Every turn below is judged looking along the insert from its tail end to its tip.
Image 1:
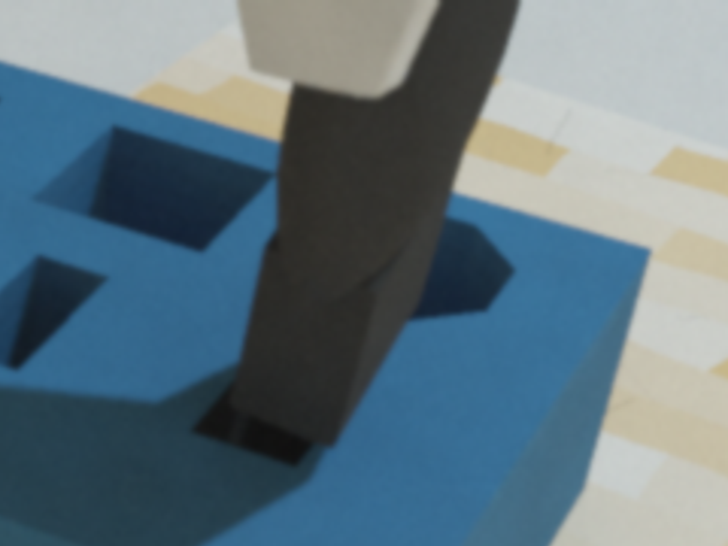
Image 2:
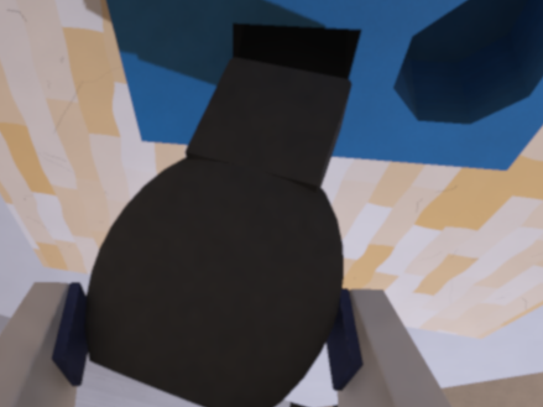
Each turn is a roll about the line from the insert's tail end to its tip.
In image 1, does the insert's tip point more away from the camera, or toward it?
Away

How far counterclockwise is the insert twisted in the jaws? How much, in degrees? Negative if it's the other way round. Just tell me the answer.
7

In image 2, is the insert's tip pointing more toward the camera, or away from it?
Away

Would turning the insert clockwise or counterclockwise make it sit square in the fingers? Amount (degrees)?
7 degrees clockwise
